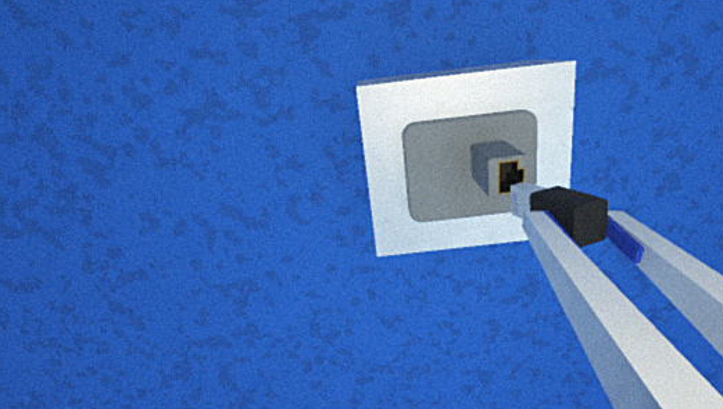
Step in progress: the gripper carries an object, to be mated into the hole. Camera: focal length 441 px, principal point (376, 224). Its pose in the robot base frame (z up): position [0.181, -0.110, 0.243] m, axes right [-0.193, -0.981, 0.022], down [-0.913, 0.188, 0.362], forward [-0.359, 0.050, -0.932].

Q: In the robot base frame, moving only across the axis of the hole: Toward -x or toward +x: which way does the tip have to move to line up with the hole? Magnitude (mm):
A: +x, 7.8 mm

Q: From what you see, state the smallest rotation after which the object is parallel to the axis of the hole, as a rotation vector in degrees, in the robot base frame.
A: [-18, -1, 0]

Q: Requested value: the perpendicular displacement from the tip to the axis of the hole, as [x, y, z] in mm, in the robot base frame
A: [7.8, 2.0, 0.0]

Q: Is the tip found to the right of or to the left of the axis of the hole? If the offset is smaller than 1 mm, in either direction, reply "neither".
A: Right

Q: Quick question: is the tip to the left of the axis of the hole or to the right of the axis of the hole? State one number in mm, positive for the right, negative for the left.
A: 3.4

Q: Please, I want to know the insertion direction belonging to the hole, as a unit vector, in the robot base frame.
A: [0.00, 0.00, -1.00]

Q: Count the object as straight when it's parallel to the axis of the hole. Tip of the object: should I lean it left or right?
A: Right.

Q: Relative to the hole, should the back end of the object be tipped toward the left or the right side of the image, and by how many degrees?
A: Toward the left side, 18 degrees

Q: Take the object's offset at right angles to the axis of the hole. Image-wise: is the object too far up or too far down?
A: Too far down

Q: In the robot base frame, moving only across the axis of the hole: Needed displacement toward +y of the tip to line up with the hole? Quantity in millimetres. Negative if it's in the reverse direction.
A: 2.0

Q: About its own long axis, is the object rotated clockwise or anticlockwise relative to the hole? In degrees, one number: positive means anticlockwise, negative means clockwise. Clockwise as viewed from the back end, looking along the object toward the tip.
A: 2

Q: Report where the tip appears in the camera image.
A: (518, 198)

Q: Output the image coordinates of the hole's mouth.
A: (508, 177)

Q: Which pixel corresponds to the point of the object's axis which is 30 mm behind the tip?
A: (576, 218)

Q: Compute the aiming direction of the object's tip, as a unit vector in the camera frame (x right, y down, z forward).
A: [-0.32, -0.27, 0.91]

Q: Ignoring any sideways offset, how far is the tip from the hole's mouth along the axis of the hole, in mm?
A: 3.4 mm

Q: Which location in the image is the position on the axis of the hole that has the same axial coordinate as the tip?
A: (511, 179)

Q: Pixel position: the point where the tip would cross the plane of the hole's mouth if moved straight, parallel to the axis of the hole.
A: (515, 195)

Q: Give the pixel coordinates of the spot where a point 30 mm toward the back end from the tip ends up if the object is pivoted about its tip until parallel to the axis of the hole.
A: (549, 227)

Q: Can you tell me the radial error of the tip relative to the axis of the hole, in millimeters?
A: 8.0 mm
